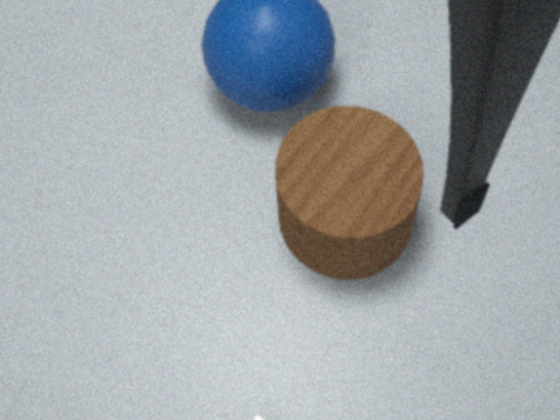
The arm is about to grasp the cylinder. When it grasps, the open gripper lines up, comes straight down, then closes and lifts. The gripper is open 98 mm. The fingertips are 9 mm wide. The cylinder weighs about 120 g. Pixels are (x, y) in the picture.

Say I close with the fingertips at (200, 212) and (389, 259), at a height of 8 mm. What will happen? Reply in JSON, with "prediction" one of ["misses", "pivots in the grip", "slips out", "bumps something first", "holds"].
{"prediction": "bumps something first"}
